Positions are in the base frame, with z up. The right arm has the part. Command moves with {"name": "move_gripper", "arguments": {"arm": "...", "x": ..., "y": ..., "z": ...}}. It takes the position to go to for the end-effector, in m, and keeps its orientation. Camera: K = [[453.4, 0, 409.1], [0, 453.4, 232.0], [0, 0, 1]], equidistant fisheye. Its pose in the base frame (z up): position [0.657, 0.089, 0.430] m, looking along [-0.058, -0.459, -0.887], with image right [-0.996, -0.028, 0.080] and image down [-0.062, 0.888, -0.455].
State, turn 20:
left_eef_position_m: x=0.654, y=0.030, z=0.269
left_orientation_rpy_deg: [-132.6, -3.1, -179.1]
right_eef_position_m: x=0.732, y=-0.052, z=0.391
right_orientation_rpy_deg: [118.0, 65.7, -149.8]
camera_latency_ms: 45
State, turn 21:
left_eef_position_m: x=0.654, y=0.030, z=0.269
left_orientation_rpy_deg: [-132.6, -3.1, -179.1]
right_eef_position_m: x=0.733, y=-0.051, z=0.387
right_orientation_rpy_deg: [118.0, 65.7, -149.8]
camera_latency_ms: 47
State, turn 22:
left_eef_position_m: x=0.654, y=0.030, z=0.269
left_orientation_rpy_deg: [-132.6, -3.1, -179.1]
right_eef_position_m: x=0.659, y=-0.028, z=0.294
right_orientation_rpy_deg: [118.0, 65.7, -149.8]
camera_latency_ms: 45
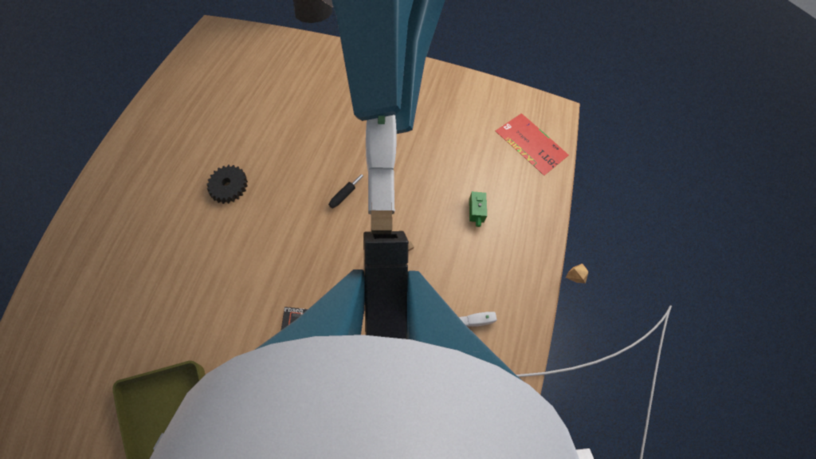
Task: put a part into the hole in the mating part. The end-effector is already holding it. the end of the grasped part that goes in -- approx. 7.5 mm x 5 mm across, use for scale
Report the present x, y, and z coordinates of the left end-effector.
x=0.654, y=0.030, z=0.269
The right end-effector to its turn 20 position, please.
{"name": "move_gripper", "arguments": {"arm": "right", "x": 0.732, "y": -0.052, "z": 0.391}}
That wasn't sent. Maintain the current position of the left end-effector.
{"name": "move_gripper", "arguments": {"arm": "left", "x": 0.654, "y": 0.030, "z": 0.269}}
